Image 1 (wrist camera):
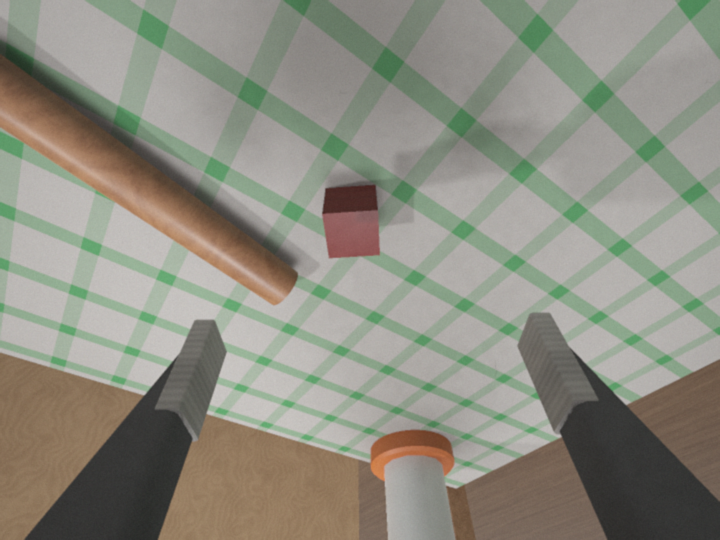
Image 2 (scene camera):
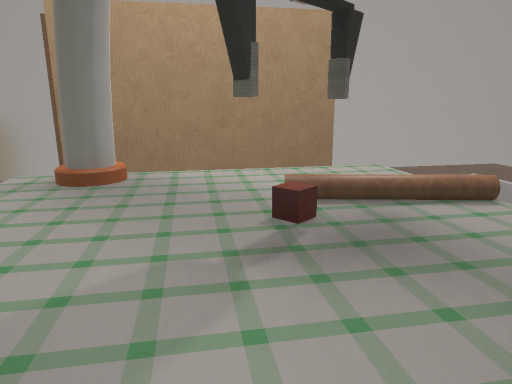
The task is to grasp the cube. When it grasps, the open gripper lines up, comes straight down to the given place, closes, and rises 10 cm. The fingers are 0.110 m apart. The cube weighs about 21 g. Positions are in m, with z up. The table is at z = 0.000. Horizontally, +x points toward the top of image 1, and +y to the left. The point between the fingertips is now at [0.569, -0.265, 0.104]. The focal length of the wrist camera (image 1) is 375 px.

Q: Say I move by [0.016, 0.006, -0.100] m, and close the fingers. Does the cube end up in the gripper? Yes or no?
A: No

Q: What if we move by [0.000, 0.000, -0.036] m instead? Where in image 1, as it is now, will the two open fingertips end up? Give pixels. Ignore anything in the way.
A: [243, 273] and [493, 268]

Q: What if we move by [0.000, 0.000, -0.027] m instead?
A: [239, 287] and [500, 281]

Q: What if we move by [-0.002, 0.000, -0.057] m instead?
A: [254, 249] and [480, 244]

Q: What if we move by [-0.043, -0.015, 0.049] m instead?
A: [256, 532] and [583, 525]

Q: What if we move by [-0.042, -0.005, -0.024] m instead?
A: [265, 354] and [490, 349]

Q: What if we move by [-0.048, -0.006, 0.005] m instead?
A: [258, 416] and [509, 412]

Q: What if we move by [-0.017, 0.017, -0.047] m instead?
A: [221, 286] and [445, 282]

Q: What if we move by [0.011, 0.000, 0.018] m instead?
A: [198, 357] and [551, 350]
